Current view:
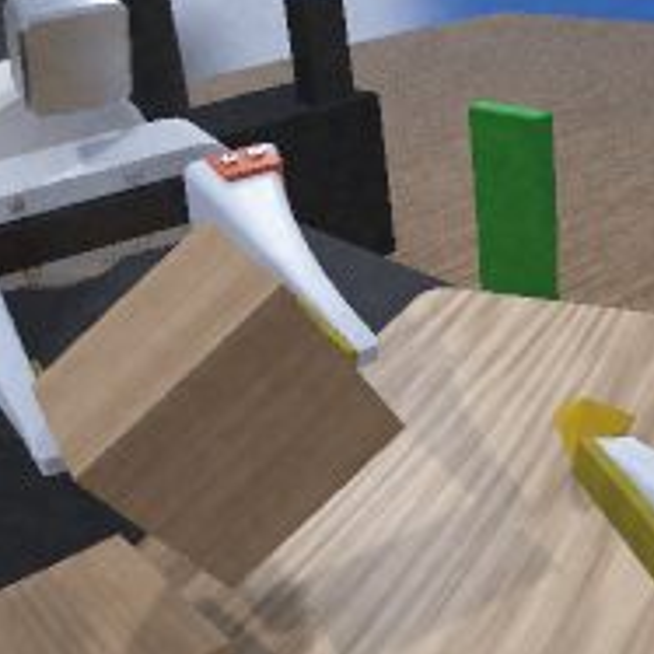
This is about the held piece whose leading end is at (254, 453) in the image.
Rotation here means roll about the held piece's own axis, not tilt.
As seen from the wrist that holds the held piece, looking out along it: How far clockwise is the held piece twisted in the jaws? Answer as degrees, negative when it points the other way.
31
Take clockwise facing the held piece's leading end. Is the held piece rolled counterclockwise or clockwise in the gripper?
Counterclockwise
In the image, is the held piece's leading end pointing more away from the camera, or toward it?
Toward
